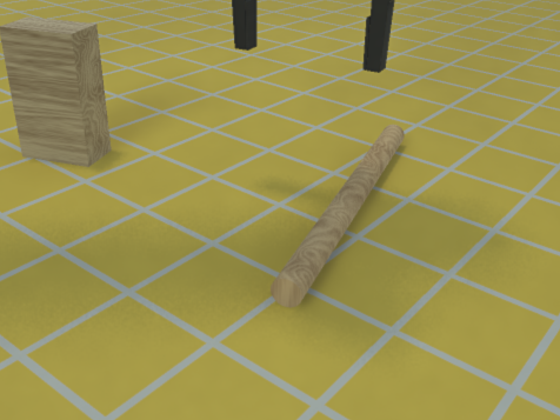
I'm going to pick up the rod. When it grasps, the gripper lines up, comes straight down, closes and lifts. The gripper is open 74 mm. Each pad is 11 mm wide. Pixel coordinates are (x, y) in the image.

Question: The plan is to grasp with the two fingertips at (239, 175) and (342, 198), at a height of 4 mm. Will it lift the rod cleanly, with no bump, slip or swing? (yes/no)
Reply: no
